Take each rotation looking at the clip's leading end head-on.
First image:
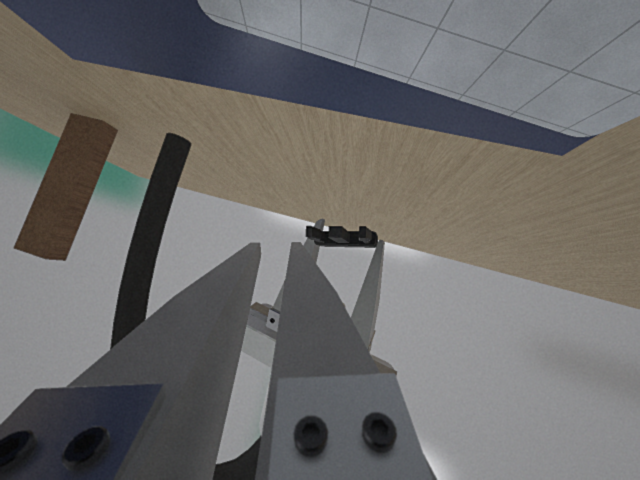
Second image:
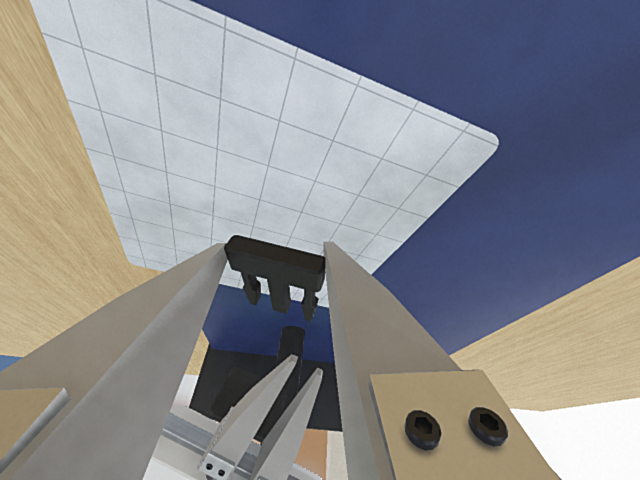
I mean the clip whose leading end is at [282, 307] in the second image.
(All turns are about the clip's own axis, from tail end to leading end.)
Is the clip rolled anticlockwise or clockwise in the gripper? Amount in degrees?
anticlockwise, 19°
